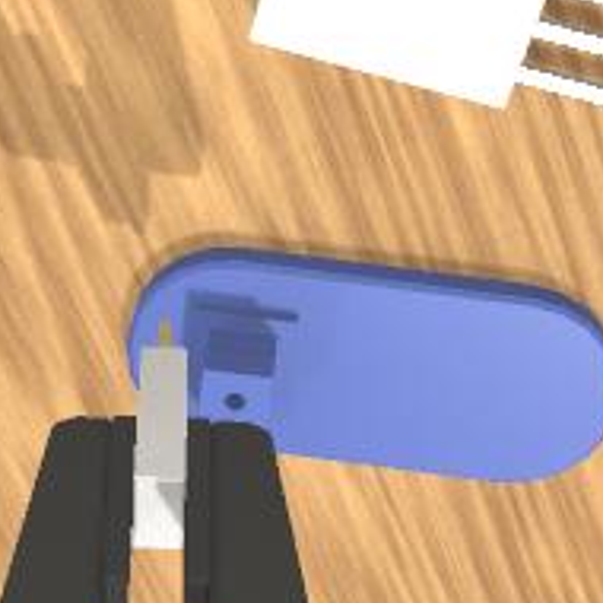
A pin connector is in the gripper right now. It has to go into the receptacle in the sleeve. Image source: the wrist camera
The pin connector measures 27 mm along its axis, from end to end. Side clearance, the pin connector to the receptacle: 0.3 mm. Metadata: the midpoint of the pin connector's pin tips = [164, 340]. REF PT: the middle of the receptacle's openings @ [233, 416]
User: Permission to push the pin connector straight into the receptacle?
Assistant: No. Tilt the pin connector's tail end 6° left, pivoting on its tip. Roll it 3° clockwise, as seen from its tail end. Move the pin connector 8.3 mm right and 8.7 mm away from the camera. Then guide it straight in.
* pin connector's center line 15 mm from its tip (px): [161, 431]
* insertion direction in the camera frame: [0.10, -0.44, 0.89]
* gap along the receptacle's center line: 1.1 mm
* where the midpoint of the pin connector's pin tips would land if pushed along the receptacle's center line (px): [166, 334]
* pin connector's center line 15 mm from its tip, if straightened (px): [145, 430]
